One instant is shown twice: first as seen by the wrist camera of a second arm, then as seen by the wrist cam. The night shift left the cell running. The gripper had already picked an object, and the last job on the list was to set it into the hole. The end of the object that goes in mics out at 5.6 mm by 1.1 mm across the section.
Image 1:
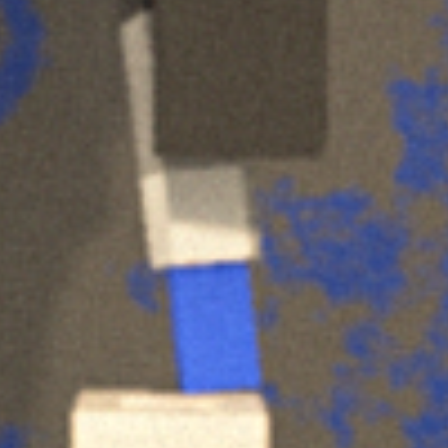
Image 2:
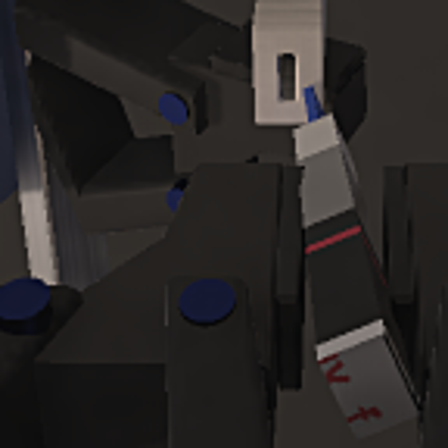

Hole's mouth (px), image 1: [169, 403]
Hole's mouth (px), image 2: [288, 78]
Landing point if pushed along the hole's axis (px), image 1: [220, 396]
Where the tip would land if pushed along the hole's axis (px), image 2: [316, 104]
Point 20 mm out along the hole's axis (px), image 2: [279, 198]
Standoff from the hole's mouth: 0.4 mm
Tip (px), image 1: [220, 390]
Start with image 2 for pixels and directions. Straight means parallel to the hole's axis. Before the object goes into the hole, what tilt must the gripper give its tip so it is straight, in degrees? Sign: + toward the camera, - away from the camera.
+7°
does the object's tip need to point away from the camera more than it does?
no
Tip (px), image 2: [316, 106]
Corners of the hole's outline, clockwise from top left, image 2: [279, 55], [294, 55], [296, 101], [281, 101]
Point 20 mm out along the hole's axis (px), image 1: [171, 100]
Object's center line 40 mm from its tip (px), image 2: [365, 361]
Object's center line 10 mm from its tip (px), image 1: [204, 242]
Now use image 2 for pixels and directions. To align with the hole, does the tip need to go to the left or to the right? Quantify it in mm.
Left, 3.4 mm
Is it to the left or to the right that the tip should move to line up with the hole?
Left
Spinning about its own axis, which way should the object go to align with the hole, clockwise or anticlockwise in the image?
It should go clockwise.
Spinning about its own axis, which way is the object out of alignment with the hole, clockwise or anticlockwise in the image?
It's out anticlockwise.
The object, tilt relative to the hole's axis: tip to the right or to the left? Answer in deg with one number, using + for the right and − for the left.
-6
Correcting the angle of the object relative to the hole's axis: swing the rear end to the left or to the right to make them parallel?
Left
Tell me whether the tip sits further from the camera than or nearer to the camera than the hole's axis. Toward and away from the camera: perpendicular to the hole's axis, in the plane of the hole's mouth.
Further
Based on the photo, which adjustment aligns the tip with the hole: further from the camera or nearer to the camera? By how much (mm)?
Nearer, 3.2 mm
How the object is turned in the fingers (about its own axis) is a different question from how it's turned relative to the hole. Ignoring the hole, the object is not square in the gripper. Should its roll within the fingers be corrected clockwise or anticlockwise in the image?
Clockwise
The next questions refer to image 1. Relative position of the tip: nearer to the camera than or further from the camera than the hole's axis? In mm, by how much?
Further, 3.2 mm
